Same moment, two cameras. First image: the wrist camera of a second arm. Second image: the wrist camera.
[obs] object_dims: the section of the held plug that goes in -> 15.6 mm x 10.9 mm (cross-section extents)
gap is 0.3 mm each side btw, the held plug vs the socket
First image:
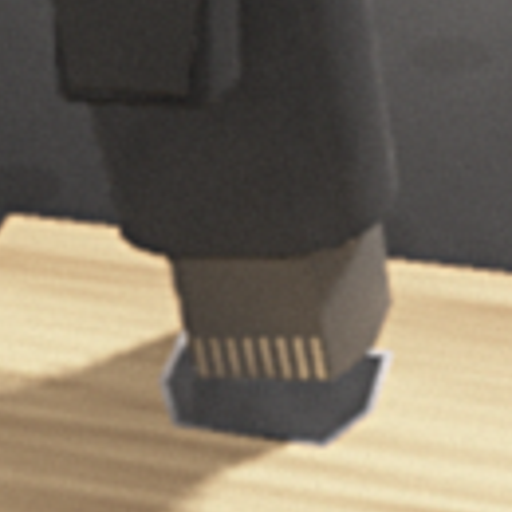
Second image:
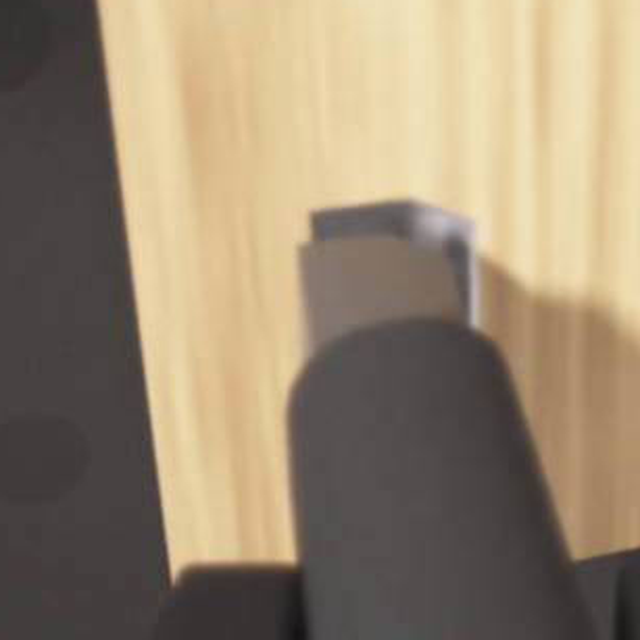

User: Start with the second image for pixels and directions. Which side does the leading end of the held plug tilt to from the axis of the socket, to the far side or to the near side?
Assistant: Near side

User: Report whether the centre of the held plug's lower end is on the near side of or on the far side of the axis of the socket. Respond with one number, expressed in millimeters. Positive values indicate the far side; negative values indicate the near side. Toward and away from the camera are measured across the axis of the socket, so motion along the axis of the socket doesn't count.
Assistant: -1.2

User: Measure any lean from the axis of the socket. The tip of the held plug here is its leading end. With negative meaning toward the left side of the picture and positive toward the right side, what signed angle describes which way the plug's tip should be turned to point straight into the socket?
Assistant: -5°

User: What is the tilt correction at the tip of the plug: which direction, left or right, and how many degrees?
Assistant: Left, 5°

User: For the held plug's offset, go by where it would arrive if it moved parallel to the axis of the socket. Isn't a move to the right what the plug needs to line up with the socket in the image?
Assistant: Yes

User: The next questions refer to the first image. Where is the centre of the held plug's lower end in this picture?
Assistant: (282, 341)

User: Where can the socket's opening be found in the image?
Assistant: (268, 386)

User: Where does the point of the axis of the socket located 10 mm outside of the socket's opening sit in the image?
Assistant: (264, 283)

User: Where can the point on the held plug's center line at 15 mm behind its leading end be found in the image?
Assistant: (249, 174)

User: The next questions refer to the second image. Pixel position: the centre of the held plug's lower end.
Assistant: (372, 316)

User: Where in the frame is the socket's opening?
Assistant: (397, 299)

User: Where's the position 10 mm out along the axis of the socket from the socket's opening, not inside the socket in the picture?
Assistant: (426, 374)

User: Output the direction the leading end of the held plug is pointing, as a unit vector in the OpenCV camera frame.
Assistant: [-0.21, -0.50, 0.84]

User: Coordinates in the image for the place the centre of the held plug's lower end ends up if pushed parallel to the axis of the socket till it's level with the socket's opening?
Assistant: (365, 297)

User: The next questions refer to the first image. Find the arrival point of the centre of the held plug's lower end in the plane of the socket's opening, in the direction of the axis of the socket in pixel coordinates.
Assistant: (283, 368)
